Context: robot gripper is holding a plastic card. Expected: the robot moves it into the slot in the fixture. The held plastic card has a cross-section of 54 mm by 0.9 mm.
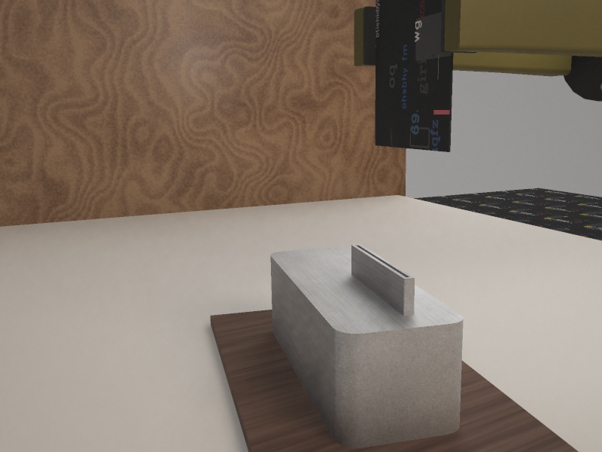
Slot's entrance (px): [379, 259]
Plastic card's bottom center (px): [408, 148]
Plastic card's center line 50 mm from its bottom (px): [411, 18]
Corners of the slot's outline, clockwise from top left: [356, 245], [359, 245], [408, 276], [405, 276]
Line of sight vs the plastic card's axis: 86°
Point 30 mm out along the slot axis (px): [380, 184]
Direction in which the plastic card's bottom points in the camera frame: [0.02, 0.98, 0.19]
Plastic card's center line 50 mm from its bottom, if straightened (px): [411, 18]
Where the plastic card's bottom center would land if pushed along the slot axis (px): [407, 252]
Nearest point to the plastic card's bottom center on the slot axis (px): [380, 150]
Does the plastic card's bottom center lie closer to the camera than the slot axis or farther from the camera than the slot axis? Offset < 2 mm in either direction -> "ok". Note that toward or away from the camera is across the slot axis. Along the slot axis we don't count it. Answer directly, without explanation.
Farther
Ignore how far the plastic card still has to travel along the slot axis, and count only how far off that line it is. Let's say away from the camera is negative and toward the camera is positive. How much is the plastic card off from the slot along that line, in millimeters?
-13.4 mm
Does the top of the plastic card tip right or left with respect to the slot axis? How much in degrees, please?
0°
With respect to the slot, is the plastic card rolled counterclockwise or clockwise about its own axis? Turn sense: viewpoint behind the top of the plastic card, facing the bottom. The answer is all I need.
Counterclockwise
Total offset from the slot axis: 17.3 mm
